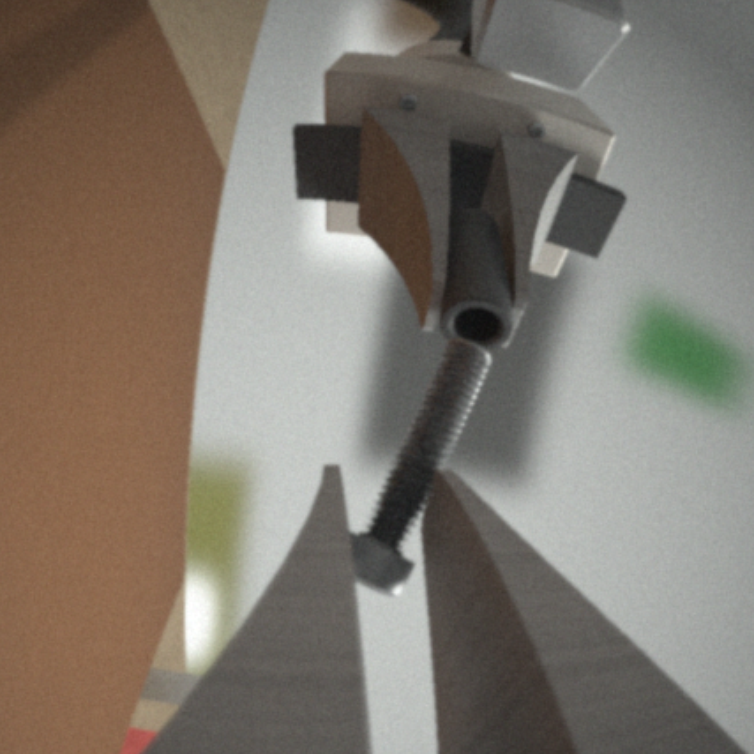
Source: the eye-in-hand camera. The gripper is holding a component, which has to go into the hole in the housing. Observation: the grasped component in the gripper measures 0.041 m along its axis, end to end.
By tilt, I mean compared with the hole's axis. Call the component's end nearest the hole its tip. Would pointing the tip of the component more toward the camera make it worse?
Yes

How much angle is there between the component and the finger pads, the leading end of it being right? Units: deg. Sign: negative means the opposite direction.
24

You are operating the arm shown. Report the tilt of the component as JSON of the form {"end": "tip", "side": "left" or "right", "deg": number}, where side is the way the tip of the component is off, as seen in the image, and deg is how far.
{"end": "tip", "side": "right", "deg": 21}

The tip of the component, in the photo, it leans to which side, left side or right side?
right

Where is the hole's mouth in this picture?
[476, 327]

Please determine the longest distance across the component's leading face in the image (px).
47

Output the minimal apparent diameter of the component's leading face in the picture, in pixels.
19

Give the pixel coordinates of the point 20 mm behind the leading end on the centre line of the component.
[421, 458]

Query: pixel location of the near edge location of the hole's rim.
[476, 309]

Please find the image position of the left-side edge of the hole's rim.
[452, 327]

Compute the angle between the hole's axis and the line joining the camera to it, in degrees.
43

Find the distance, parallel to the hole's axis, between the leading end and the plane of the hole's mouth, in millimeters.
6.3 mm

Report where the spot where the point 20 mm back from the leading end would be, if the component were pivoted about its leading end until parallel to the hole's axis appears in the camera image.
[468, 455]

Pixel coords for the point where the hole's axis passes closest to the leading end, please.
[477, 353]

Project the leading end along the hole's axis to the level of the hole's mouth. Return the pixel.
[468, 325]

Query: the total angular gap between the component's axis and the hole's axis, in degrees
26
